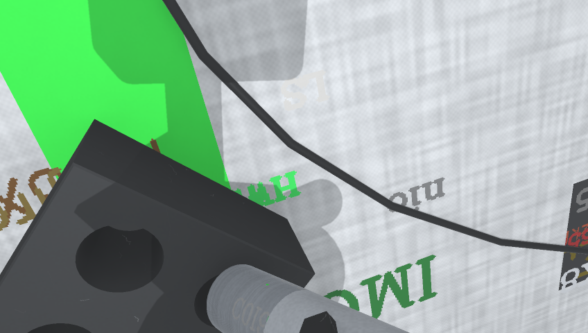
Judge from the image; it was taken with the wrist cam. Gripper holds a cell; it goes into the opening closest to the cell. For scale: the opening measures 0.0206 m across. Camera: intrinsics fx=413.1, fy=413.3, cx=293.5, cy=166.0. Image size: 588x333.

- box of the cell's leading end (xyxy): [205, 264, 265, 332]
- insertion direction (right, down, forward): [-0.28, -0.40, 0.87]
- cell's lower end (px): (236, 297)
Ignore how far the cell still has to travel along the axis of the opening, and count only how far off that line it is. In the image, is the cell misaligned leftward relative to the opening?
No
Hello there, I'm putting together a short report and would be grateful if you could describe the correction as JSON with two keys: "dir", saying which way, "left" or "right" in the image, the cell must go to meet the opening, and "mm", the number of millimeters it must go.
{"dir": "left", "mm": 1.8}
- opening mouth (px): (230, 300)
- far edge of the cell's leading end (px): (246, 326)
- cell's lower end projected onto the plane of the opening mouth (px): (233, 284)
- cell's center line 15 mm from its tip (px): (267, 315)
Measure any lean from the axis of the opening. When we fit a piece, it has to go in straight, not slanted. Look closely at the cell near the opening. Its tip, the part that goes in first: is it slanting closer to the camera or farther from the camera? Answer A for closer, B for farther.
B
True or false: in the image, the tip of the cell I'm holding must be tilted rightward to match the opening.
True
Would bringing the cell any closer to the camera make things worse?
Yes
